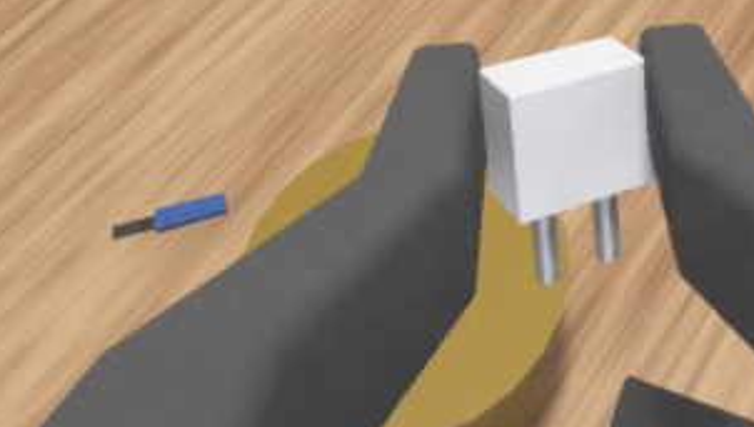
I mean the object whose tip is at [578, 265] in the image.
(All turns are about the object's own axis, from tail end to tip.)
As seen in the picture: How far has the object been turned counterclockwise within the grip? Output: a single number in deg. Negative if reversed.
24.0
